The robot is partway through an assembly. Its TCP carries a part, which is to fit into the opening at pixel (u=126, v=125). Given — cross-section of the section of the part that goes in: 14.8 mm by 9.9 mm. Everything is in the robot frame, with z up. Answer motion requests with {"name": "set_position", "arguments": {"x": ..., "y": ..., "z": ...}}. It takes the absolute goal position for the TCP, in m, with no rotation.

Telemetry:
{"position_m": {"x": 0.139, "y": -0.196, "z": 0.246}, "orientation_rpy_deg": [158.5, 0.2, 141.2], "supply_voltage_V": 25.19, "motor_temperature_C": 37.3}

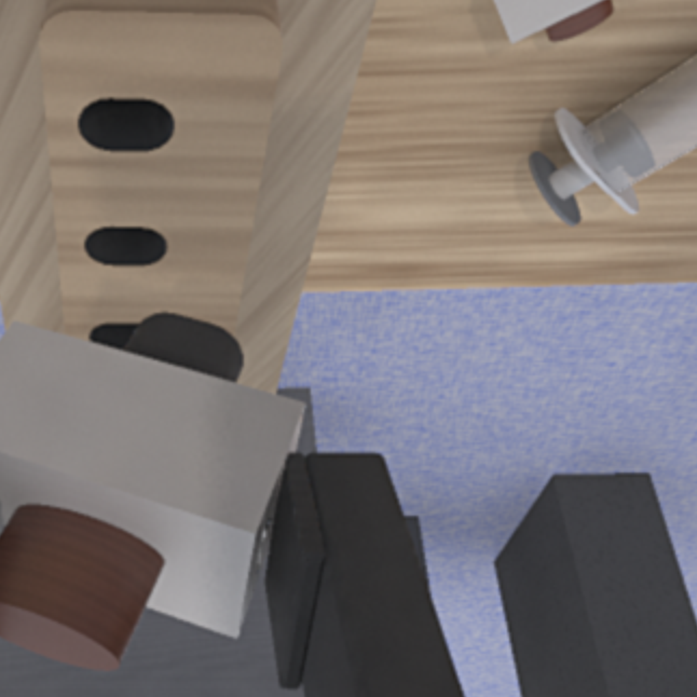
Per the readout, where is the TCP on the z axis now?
0.246
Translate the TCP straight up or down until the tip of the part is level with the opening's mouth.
{"name": "set_position", "arguments": {"x": 0.139, "y": -0.196, "z": 0.198}}
